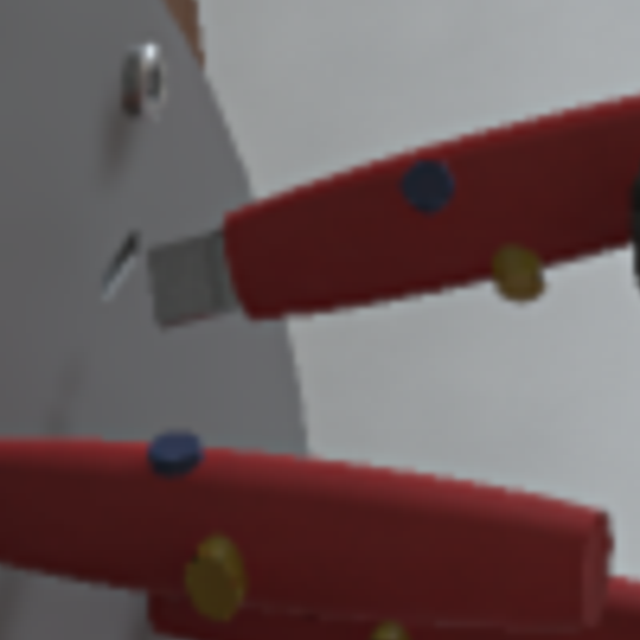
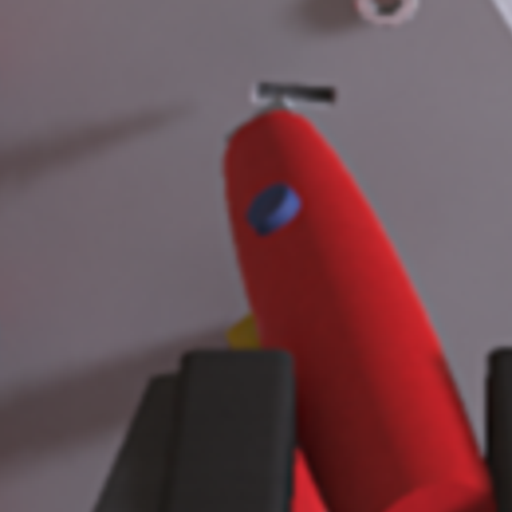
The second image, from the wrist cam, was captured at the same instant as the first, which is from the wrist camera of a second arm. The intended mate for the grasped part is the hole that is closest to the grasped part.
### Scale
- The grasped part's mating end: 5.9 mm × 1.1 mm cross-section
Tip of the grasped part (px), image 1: (153, 289)
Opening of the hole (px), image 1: (120, 265)
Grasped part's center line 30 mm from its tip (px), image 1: (558, 188)
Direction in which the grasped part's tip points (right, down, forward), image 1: [-0.96, 0.22, 0.16]
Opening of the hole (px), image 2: (294, 95)
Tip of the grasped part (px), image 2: (256, 118)
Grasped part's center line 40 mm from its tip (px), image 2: (383, 428)
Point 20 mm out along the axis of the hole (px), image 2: (280, 272)
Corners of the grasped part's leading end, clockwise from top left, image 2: (223, 136), (281, 92), (288, 101), (230, 145)
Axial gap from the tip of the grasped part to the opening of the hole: 3.6 mm
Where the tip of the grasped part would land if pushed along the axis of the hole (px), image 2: (259, 90)
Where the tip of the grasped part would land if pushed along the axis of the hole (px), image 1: (105, 284)
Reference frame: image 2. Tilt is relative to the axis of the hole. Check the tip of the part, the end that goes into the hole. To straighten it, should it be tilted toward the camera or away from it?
Toward the camera
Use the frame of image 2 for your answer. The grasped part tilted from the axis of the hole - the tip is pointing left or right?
Left
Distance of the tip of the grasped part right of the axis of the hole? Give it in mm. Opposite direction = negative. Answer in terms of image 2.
-3.0
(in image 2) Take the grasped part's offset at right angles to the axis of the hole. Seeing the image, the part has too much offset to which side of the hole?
The left
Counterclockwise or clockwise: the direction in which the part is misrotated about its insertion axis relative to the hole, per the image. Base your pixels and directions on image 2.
counterclockwise
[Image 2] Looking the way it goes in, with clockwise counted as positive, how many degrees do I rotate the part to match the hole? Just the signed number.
+37.1
